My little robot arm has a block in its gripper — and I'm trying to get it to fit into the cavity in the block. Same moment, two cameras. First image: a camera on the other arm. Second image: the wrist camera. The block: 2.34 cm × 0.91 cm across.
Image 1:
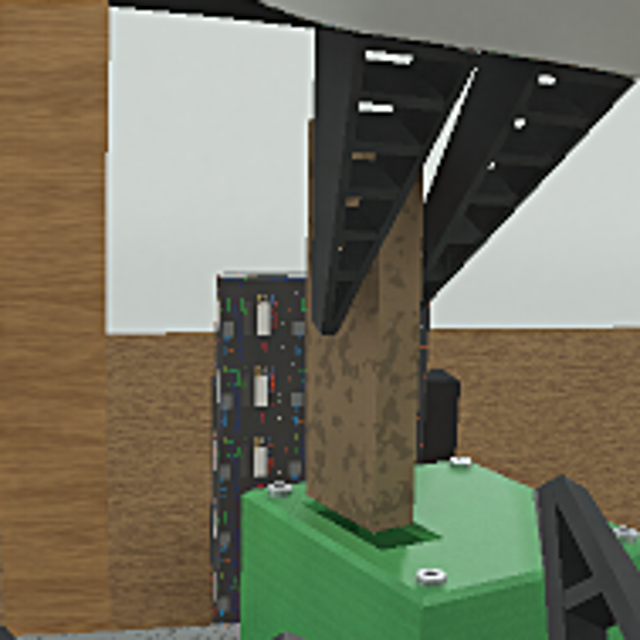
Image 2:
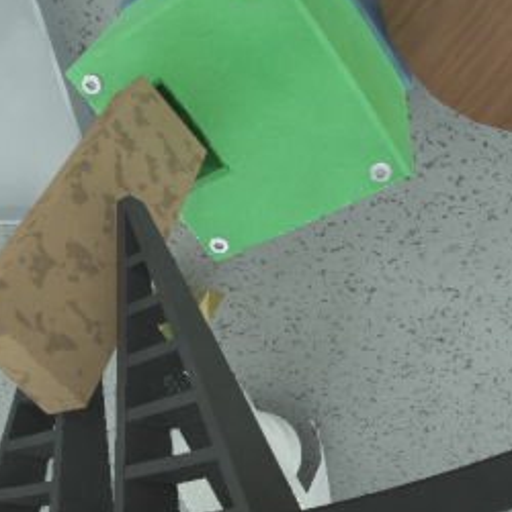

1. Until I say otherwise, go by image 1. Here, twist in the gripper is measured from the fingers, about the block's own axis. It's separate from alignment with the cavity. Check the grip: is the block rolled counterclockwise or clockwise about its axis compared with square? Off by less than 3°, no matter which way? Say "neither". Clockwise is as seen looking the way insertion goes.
neither
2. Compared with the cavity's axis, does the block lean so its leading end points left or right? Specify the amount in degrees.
1.4° right
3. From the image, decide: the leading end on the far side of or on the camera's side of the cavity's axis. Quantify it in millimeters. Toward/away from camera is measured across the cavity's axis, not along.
5 mm to the far side
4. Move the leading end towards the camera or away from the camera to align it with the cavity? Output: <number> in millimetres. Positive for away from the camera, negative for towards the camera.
-5
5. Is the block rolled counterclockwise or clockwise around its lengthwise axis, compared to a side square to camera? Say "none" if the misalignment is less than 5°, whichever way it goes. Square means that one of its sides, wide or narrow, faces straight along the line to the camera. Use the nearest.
counterclockwise
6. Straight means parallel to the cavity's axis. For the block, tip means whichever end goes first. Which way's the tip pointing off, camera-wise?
Away from the camera.
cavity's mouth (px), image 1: (370, 520)
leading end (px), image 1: (357, 509)
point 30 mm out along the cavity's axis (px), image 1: (378, 365)
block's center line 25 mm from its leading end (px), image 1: (360, 383)
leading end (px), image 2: (161, 121)
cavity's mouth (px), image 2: (174, 138)
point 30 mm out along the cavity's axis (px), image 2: (135, 213)
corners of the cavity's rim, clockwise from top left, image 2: (124, 107), (159, 85), (223, 169), (187, 187)
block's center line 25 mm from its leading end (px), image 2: (125, 184)
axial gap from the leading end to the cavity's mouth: 1 mm
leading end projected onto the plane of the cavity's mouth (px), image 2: (162, 120)
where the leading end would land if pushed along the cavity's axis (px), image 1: (357, 512)
